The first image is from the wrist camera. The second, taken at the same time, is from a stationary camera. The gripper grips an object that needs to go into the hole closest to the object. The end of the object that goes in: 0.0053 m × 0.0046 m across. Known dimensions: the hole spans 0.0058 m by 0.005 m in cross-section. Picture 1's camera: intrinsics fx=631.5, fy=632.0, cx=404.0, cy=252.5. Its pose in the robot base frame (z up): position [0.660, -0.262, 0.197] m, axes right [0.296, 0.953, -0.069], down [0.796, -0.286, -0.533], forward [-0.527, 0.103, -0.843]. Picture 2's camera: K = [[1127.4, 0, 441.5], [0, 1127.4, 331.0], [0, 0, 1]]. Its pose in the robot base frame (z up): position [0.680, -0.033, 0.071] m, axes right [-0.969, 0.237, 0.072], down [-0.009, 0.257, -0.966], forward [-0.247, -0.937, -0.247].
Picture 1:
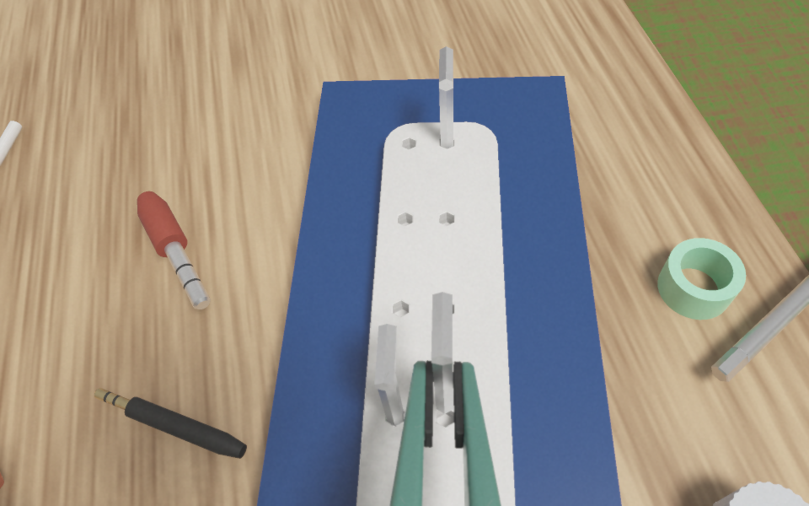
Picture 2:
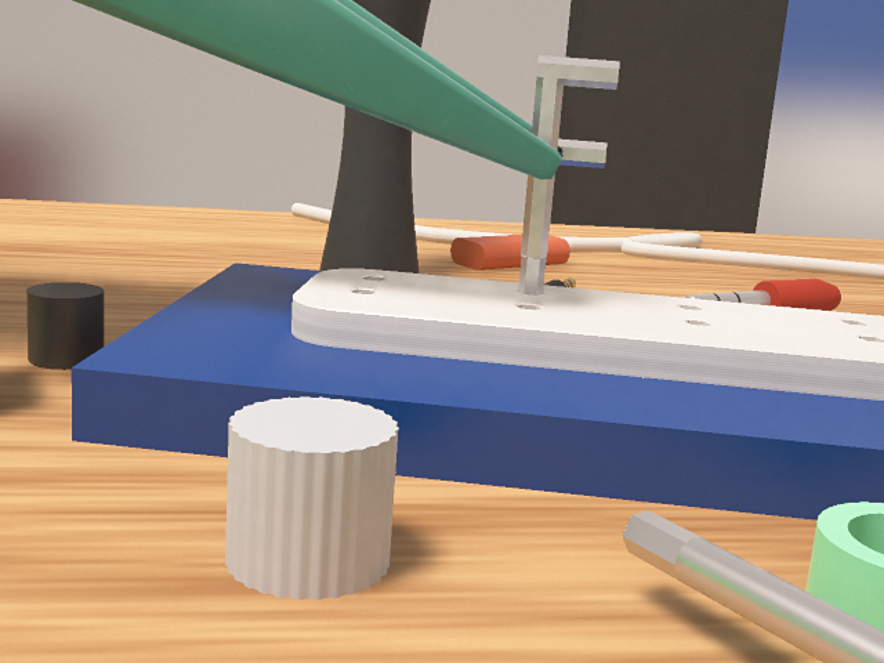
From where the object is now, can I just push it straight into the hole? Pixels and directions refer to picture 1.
Yes. It's lined up and straight, so guide it straight in.
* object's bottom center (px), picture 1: (444, 404)
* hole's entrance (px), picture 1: (445, 416)
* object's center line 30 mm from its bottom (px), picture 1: (442, 361)
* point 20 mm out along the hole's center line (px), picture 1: (444, 392)
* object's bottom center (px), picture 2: (533, 256)
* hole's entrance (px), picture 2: (528, 306)
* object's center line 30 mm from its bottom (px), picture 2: (547, 105)
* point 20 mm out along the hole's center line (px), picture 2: (537, 209)
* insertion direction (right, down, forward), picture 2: [-0.07, 0.97, 0.25]
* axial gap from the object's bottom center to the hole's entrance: 10.3 mm
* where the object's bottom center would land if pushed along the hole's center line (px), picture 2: (528, 306)
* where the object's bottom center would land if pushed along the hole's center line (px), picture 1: (445, 416)
